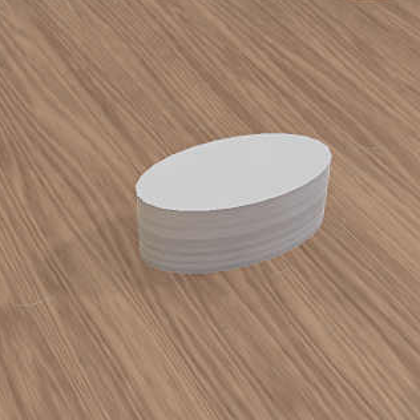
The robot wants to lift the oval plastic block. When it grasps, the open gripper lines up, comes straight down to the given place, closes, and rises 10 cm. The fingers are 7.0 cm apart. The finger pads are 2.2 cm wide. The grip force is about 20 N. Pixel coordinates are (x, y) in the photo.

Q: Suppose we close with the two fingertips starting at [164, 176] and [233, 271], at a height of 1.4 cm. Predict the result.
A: It's held firmly, and lifts cleanly.
